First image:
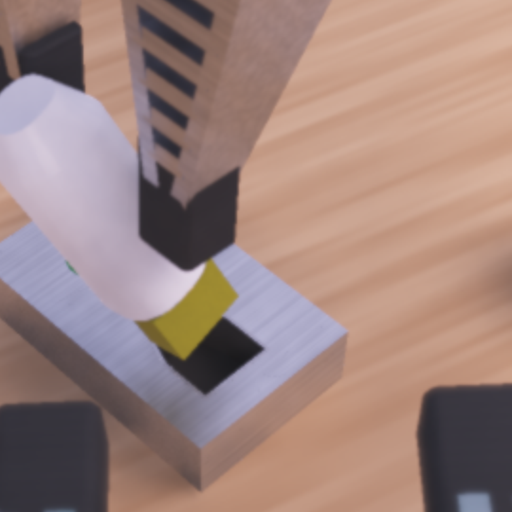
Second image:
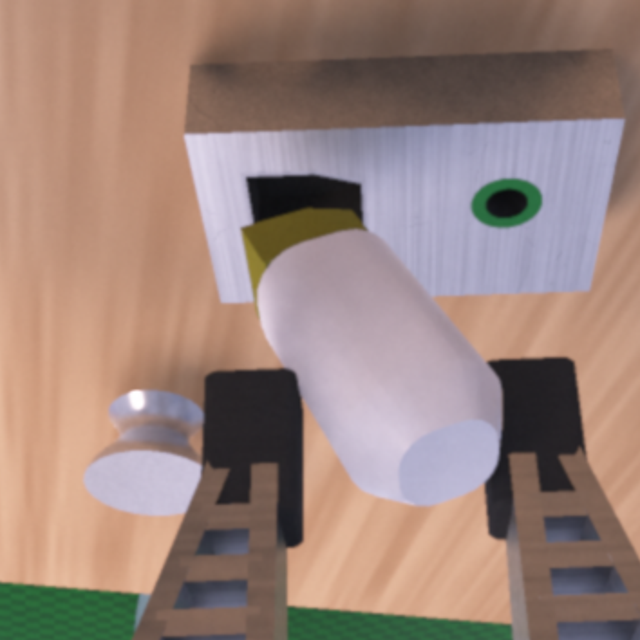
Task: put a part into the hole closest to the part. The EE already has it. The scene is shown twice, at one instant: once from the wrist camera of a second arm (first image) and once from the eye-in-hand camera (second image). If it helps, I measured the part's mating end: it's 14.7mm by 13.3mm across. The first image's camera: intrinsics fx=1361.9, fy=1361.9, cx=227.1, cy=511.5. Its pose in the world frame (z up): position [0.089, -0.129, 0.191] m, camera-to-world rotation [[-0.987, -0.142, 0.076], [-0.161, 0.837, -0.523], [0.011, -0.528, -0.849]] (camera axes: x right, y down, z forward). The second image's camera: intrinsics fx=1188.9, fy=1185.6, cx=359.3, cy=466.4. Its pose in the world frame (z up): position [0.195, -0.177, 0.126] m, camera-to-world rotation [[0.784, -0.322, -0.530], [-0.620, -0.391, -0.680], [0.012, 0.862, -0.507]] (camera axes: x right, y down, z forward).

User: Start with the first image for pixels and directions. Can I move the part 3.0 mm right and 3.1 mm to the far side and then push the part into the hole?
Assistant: No. Swing the part's tail end 28° right and 4° to the near side, pivoting on its tip. Then make that move, and slide it straight in.
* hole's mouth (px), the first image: (203, 345)
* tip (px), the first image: (184, 314)
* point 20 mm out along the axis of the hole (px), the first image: (202, 263)
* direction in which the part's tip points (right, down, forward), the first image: [0.46, 0.51, 0.72]
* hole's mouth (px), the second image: (307, 210)
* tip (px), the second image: (301, 255)
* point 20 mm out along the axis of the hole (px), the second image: (305, 326)
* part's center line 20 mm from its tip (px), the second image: (358, 335)
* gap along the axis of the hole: 11.8 mm
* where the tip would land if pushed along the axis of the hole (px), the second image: (303, 188)
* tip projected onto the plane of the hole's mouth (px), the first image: (185, 361)

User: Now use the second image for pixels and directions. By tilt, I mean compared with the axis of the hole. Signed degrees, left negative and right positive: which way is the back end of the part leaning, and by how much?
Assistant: +20°

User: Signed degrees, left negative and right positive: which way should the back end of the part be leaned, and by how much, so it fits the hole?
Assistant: -20°

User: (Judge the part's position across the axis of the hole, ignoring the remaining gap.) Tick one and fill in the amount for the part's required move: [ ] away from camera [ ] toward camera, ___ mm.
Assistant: Away from camera, 4.3 mm

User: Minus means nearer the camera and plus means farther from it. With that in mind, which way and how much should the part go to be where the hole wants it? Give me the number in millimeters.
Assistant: +4.3 mm
